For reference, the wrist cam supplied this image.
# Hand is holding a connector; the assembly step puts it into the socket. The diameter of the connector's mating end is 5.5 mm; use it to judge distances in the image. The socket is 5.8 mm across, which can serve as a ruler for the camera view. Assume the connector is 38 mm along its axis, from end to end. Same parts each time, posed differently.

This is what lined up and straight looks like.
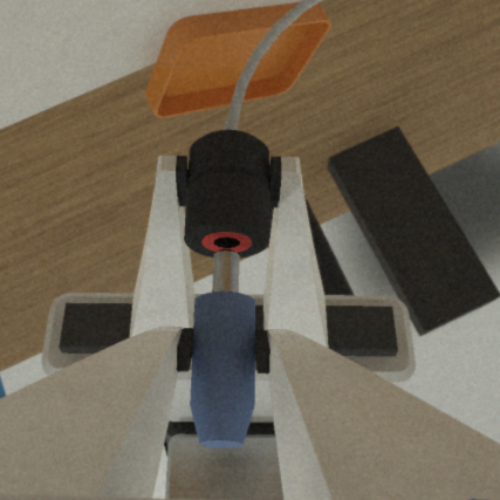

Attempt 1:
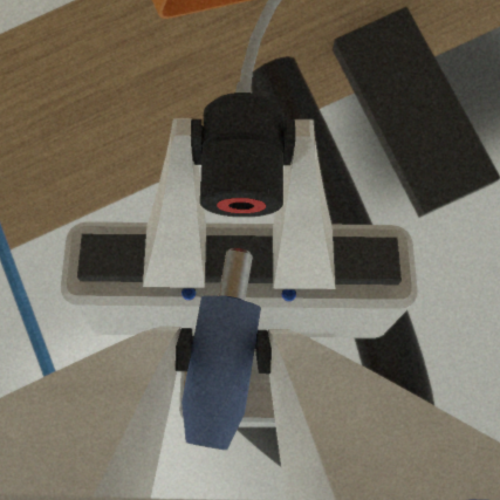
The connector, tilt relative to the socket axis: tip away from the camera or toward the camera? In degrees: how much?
0 deg
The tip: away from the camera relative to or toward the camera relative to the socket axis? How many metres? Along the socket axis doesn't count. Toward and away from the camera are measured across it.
0.0051 m toward
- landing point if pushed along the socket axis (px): [241, 198]
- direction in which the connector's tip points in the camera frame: [0.17, -0.93, 0.33]
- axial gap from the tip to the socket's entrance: 0.0114 m

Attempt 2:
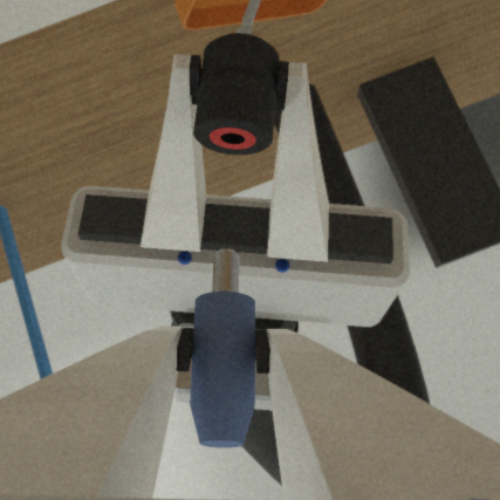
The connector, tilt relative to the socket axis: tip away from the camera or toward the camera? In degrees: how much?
7 deg away
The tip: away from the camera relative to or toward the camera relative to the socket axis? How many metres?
0.0020 m toward
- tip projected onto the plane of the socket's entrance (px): [238, 135]
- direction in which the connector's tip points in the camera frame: [0.02, -0.86, 0.50]
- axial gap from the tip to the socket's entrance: 0.0280 m

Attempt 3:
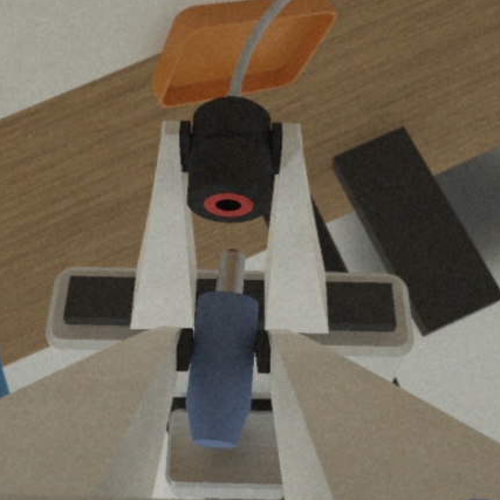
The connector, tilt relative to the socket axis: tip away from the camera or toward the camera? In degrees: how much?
0 deg
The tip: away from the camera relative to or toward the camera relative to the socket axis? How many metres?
0.0007 m away
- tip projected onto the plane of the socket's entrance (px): [234, 206]
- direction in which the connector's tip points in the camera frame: [0.09, -0.86, 0.50]
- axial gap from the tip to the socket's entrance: 0.0110 m

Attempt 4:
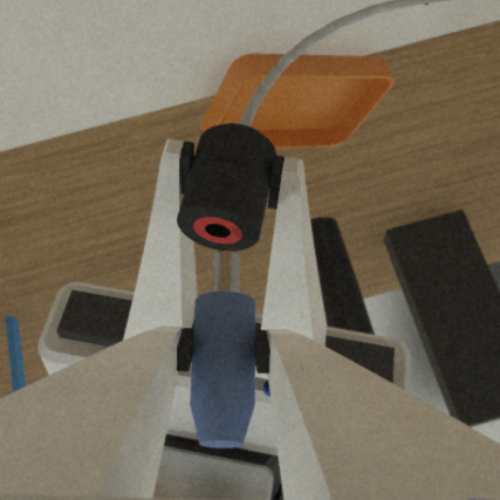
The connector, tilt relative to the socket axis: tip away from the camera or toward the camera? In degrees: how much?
3 deg toward
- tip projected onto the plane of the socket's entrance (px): [231, 233]
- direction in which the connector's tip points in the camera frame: [0.02, -0.86, 0.50]
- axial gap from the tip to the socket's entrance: 0.0048 m

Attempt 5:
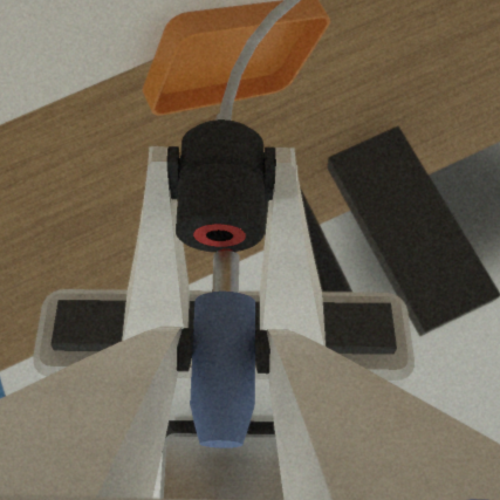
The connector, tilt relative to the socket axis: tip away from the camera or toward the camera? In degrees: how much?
0 deg
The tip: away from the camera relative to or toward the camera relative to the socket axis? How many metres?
0.0047 m away
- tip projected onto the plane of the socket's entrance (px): [226, 245]
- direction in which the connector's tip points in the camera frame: [0.02, -0.86, 0.50]
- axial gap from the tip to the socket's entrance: 0.0017 m

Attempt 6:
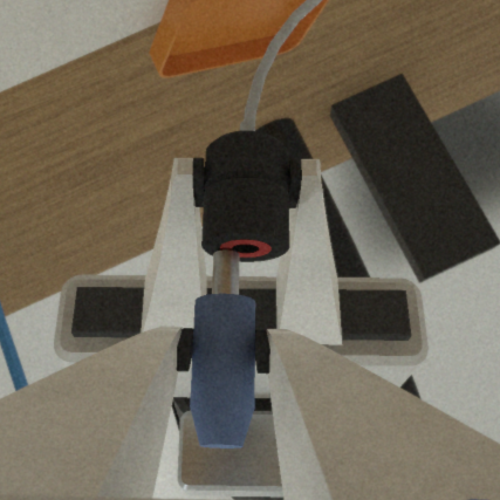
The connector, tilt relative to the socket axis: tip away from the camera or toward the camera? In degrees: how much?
0 deg
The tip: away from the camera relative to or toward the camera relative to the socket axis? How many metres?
0.0012 m away
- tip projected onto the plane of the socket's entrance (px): [226, 250]
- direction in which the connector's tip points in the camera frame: [0.02, -0.90, 0.43]
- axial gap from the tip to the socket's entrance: 0.0001 m
